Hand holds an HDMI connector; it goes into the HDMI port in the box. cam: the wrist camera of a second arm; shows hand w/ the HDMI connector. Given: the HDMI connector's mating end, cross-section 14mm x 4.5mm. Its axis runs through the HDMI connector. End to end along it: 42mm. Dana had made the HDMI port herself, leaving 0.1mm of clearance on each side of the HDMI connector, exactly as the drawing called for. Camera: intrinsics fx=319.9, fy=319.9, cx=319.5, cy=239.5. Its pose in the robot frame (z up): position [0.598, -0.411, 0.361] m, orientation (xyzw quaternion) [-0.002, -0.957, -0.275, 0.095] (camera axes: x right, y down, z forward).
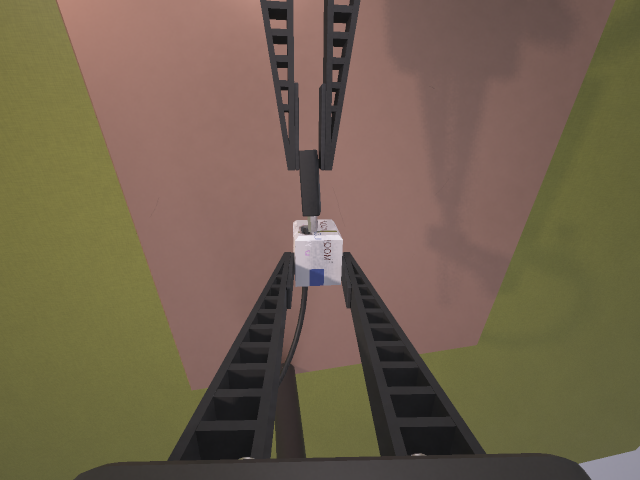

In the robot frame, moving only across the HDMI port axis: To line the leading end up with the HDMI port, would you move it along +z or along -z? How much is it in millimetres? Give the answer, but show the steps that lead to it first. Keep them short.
Move right ≈ -4.5 mm, along [-0.99, -0.03, 0.16]
Move farther from the camera ≈ 2.8 mm, along [-0.16, 0.18, -0.97]
z: -4.5 × 0.16 + 2.8 × -0.97 = -3.4 mm
Final answer: 3.4 mm -z
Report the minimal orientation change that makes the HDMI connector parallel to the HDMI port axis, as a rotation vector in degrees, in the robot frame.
[-8, 0, -2]
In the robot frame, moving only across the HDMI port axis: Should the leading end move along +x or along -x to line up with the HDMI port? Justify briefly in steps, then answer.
Move right ≈ -4.5 mm, along [-0.99, -0.03, 0.16]
Move farther from the camera ≈ 2.8 mm, along [-0.16, 0.18, -0.97]
x: -4.5 × -0.99 + 2.8 × -0.16 = 4.0 mm
Final answer: +x
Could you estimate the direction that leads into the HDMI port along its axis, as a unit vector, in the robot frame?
[0.00, 0.98, 0.18]
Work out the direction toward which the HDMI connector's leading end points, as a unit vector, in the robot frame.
[-0.04, 0.95, 0.32]
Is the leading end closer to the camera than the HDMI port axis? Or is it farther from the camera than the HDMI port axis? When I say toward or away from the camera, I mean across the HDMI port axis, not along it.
Closer
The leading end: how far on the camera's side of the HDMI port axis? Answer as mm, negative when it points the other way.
2.8
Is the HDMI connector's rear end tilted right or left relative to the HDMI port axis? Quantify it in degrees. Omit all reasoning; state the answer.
4 deg left
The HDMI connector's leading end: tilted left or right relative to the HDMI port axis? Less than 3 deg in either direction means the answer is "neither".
Right
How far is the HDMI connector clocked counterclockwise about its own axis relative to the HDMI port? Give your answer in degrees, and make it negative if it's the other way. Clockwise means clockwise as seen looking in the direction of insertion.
-10
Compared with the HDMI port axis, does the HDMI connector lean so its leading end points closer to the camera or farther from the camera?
Closer
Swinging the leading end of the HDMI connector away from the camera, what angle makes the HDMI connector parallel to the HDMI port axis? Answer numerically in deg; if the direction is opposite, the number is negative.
8
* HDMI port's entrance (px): (305, 229)
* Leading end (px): (313, 230)
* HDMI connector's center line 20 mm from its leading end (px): (311, 193)
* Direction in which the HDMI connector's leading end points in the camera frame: [0.06, 0.97, 0.24]
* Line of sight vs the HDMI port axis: 70 deg
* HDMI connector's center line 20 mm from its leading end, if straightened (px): (313, 194)
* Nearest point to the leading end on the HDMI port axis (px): (305, 228)
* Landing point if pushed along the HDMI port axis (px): (313, 231)
